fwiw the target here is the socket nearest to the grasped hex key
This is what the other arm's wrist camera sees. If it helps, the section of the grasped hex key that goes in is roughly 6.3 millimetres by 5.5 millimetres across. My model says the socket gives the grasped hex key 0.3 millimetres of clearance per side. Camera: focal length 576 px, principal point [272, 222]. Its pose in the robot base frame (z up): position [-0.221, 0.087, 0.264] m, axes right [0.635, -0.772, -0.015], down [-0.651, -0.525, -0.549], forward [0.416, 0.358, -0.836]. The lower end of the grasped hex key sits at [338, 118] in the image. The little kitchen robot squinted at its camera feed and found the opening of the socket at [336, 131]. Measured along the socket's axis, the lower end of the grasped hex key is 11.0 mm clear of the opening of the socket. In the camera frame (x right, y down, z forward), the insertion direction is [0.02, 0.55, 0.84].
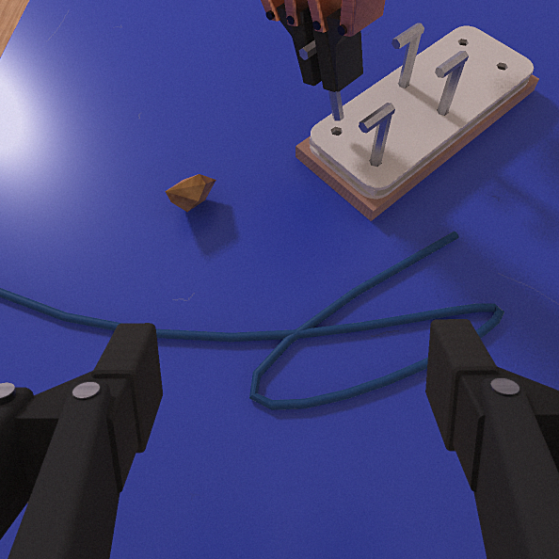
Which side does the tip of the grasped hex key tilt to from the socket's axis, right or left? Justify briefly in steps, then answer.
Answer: Tip at [338, 118]
10 mm back along its center line: [336, 102]
If it were straight, that would be at [340, 105]
The difference has a component of 4.4 px left
At about 1.88 px/mm, that's 4.4 / 1.88 = 2.3 mm
Its top leans asin(2.3 / 10) = 13° that way, so its tip points right
Final answer: Right

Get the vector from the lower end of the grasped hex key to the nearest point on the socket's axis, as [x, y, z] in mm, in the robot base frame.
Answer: [0.6, 0.6, 0.0]

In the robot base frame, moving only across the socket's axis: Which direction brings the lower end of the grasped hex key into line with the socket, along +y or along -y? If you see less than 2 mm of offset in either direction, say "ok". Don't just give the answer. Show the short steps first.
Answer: Move right ≈ -0.2 mm, along [0.52, -0.86, 0.00]
Move farther from the camera ≈ 0.8 mm, along [0.86, 0.52, 0.00]
y: -0.2 × -0.86 + 0.8 × 0.52 = 0.6 mm
Final answer: ok

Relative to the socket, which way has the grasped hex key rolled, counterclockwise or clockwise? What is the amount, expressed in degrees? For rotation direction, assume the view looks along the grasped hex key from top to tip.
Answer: Unclear from this view: probably between 15 degrees clockwise and 13 degrees counterclockwise. A closer look or another angle would help.

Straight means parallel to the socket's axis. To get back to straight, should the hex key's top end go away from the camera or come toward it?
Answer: Toward

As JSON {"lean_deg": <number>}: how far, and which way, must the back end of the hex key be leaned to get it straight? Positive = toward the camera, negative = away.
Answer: {"lean_deg": 13}

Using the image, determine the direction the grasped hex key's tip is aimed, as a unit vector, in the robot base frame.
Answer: [-0.07, -0.31, -0.95]
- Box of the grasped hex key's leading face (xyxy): [333, 115, 344, 121]
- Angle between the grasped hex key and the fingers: 0 degrees
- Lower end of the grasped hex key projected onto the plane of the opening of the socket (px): [337, 132]
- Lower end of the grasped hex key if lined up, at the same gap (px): [338, 117]
